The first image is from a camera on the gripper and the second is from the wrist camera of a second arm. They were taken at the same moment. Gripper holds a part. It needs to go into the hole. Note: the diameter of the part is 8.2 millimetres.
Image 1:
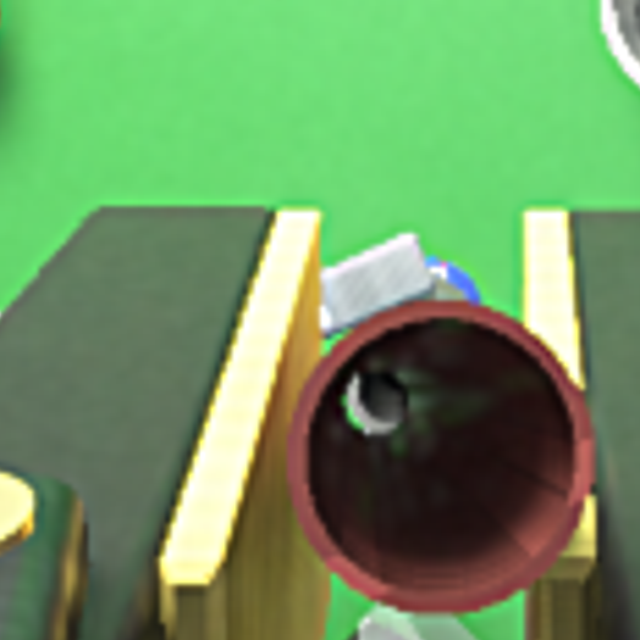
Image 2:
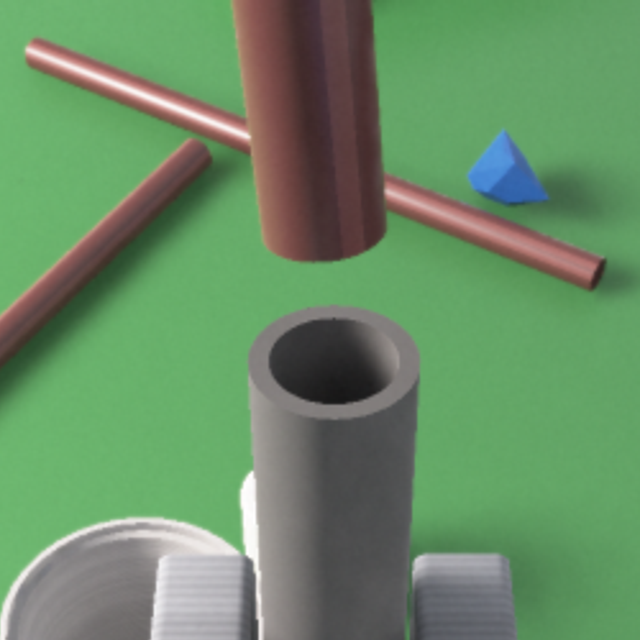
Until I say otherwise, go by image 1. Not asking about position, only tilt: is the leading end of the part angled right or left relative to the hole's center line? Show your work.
Leading end at [377, 400]
50 mm back along its center line: [382, 405]
If it were straight, that would be at [337, 480]
The difference has a component of 45.1 px right
At about 11.25 px/mm, that's 45.1 / 11.25 = 4.0 mm
Its back end leans asin(4.0 / 50) = 5° that way, so its leading end points left
So: left
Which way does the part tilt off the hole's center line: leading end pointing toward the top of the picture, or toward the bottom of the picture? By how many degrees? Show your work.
Leading end at [377, 400]
50 mm back along its center line: [382, 405]
If it were straight, that would be at [337, 480]
The difference has a component of 73.5 px toward the top of the picture
At about 11.41 px/mm, that's 73.5 / 11.41 = 6.4 mm
Its back end leans asin(6.4 / 50) = 7° that way, so its leading end points toward the bottom of the picture
So: 7° down
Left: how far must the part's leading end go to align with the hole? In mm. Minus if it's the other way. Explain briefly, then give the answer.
Leading end at [377, 400], hole at [395, 387]
Gap along the axis ≈ 12.1 mm
Pushed straight in, it lands at [384, 386]
Its miss has a component of 11.2 px left
Scale that way ≈ 8.09 px/mm
Offset = 11.2 / 8.09 = 1.4 mm
So: -1.4
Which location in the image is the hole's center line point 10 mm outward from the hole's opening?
[390, 398]
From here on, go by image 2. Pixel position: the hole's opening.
[334, 360]
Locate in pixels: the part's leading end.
[324, 230]
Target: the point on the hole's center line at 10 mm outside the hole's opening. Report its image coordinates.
[334, 244]
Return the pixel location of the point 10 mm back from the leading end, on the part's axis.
[309, 82]
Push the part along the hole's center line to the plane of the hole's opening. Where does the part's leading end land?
[325, 371]
